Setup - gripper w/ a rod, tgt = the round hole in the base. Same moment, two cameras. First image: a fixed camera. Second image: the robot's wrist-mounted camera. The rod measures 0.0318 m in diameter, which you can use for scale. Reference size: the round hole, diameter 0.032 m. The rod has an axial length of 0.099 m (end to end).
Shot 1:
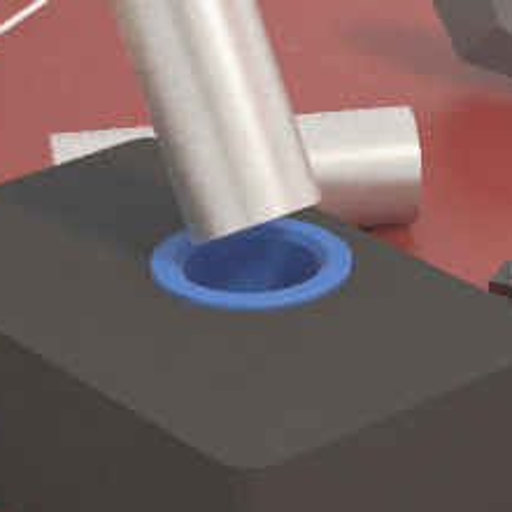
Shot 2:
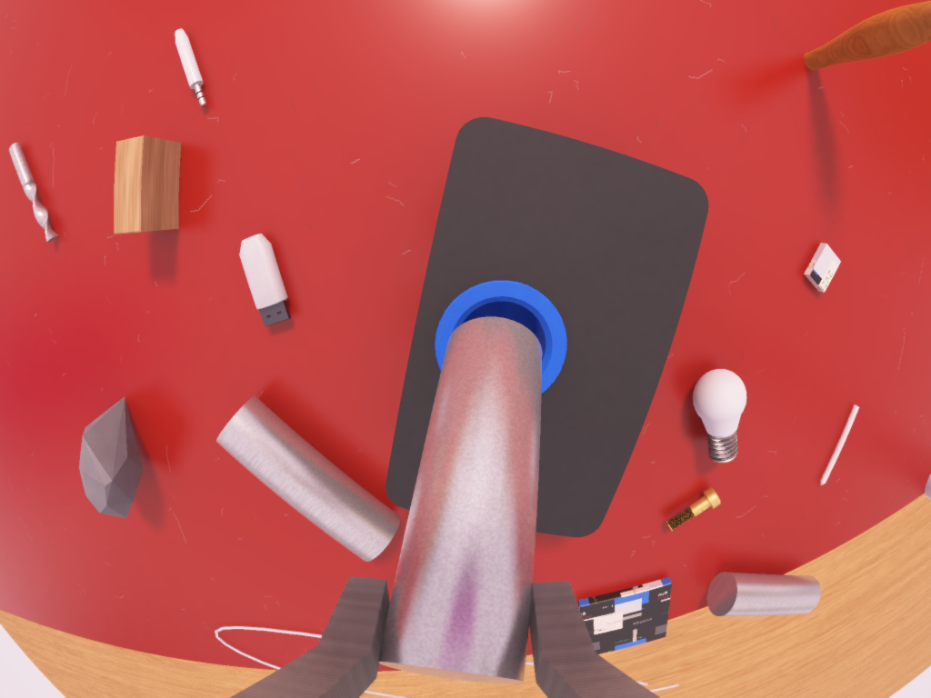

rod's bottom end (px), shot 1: [257, 223]
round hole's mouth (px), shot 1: [250, 258]
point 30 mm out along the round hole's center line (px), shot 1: [246, 137]
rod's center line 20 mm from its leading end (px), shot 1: [229, 139]
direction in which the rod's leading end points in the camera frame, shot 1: [0.32, 0.93, 0.18]
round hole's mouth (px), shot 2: [501, 347]
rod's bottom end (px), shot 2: [494, 353]
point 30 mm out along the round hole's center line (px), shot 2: [507, 375]
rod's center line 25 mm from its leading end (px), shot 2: [486, 412]
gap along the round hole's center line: 7.9 mm
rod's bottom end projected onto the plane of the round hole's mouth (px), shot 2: [493, 346]
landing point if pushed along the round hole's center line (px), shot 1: [258, 254]

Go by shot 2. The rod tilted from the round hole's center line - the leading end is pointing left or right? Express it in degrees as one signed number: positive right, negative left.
12

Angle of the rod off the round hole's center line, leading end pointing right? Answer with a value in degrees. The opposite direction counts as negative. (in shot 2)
12

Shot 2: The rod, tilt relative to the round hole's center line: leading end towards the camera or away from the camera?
towards

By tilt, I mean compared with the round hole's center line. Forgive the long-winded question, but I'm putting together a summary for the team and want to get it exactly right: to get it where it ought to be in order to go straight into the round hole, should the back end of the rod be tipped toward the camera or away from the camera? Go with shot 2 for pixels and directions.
Toward

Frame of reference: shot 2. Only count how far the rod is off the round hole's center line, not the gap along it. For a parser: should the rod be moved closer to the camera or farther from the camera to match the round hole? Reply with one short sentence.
It should be moved farther from the camera.

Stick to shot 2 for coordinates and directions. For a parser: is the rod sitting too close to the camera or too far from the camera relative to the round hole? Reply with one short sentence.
It is too close to the camera.

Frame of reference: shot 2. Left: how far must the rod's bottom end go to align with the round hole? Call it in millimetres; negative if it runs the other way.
-2.8
